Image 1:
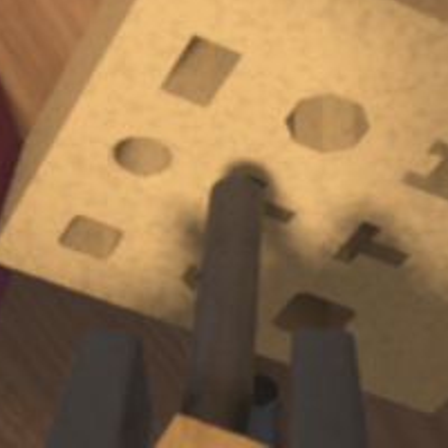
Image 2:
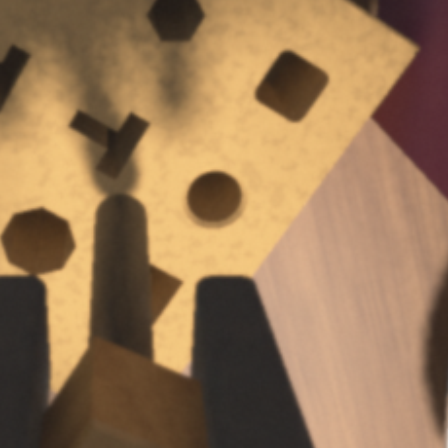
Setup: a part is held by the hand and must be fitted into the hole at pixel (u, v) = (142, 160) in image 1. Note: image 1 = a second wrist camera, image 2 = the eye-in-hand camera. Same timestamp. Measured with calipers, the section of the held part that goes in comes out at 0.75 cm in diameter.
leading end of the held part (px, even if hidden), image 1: (237, 193)
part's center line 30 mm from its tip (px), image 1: (218, 388)
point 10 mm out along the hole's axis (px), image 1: (131, 218)
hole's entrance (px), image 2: (214, 198)
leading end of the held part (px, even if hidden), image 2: (120, 215)
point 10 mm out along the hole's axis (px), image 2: (222, 225)
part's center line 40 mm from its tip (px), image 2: (120, 405)
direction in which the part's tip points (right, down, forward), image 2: [0.00, -0.53, 0.85]
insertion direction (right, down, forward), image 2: [-0.01, -0.43, 0.90]
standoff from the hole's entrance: 6.0 mm
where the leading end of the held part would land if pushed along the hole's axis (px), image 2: (120, 199)
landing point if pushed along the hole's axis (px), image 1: (239, 159)
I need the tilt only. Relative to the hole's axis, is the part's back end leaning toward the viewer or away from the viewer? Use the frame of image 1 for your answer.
toward
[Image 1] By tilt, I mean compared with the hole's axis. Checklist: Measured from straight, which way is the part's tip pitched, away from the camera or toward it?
The tip is pitched 7° away from the camera.
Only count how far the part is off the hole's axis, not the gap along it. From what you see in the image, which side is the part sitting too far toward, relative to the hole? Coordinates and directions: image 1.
The right
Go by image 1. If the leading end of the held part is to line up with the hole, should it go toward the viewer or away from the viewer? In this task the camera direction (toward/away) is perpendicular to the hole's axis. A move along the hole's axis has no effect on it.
away
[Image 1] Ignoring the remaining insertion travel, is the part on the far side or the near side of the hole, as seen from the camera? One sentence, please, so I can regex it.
It is on the near side.
